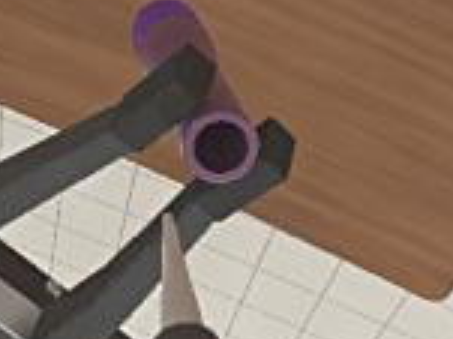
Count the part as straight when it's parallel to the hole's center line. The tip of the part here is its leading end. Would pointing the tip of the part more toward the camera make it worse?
Yes

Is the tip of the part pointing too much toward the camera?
Yes

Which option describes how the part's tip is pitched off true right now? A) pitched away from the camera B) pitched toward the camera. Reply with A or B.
B

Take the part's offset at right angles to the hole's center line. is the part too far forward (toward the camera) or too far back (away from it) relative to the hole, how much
too far back, 5.5 mm

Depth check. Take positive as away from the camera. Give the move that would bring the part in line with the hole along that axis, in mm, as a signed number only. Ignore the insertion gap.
-5.5

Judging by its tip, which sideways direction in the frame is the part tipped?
Right

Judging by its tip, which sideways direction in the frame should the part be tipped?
Left

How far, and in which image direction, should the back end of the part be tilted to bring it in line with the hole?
4° to the right

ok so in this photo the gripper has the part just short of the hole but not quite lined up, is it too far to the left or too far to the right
too far to the left
